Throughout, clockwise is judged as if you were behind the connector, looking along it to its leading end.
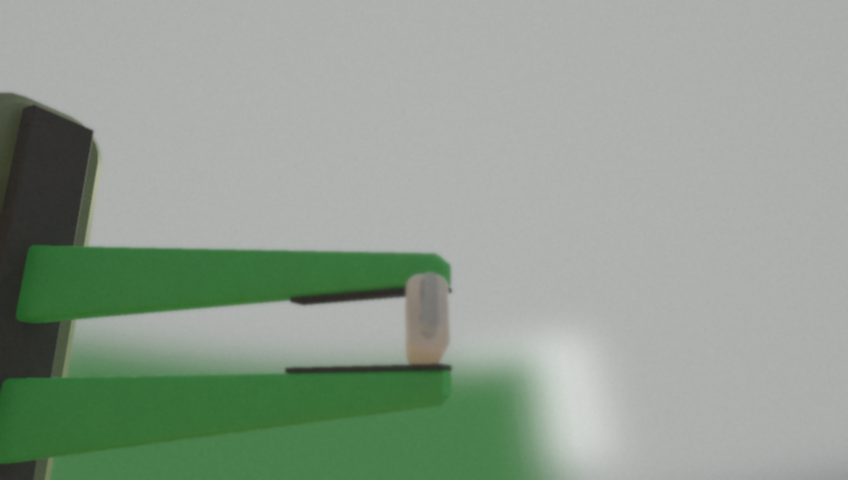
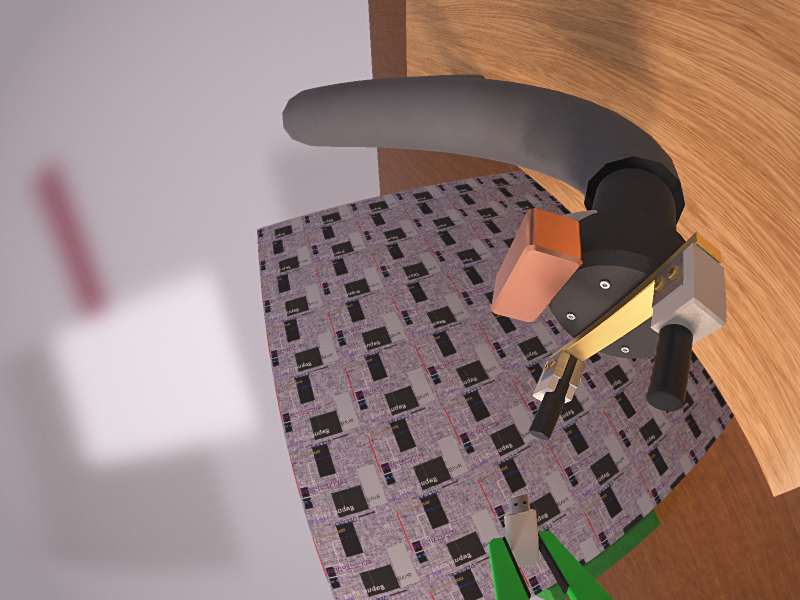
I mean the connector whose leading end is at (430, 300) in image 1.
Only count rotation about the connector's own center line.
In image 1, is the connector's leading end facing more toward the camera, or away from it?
toward
